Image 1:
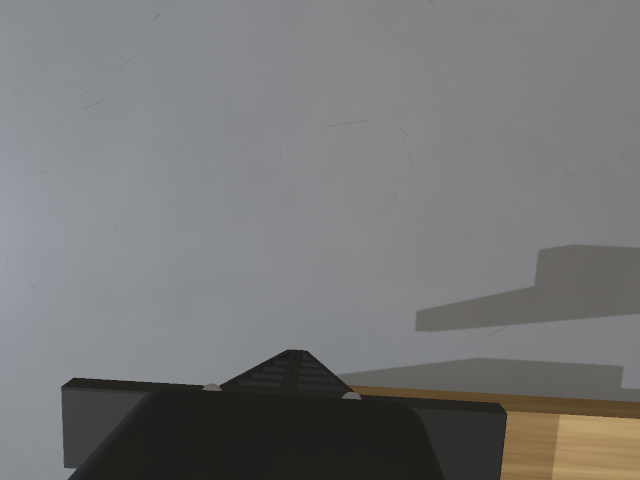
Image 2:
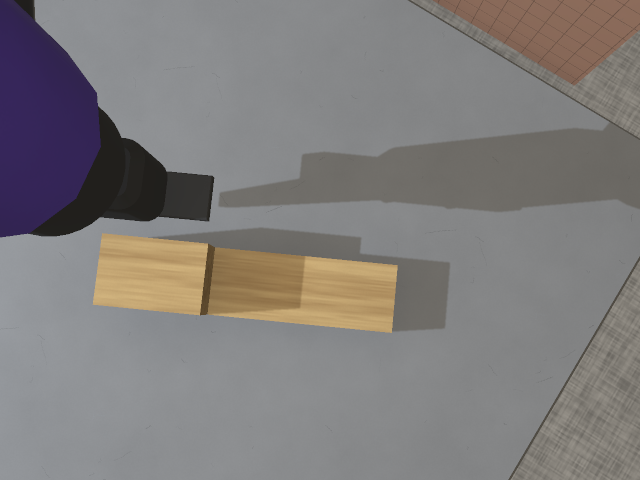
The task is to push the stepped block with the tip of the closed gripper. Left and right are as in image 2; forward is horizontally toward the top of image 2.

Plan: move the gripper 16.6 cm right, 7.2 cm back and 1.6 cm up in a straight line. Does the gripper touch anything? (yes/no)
yes
